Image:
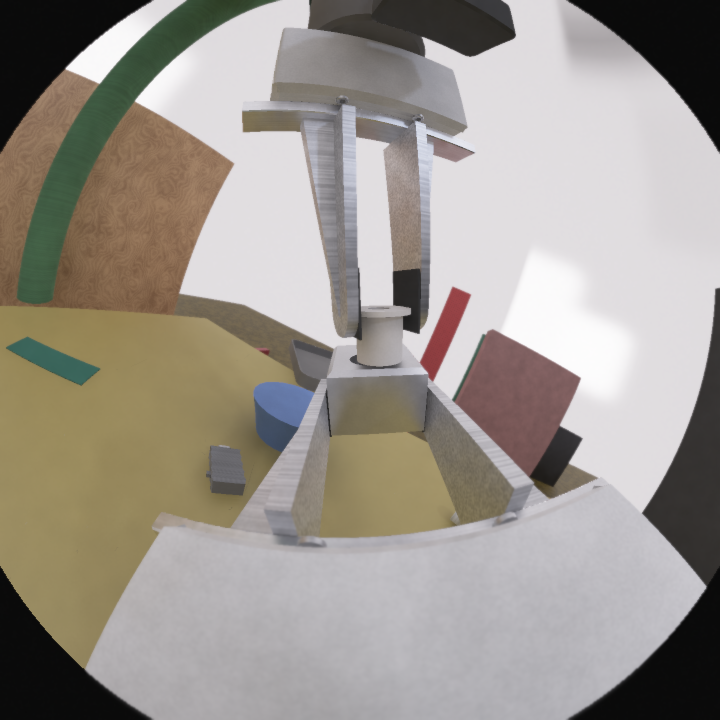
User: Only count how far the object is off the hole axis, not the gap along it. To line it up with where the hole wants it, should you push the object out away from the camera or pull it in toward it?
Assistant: Push out
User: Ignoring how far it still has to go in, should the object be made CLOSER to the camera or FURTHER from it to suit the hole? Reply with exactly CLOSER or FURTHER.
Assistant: FURTHER
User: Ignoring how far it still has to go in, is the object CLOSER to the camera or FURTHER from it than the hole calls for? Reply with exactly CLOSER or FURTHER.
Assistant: CLOSER
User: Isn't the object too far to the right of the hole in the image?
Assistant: Yes
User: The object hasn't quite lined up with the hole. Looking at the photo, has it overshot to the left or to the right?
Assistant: It has overshot to the right.
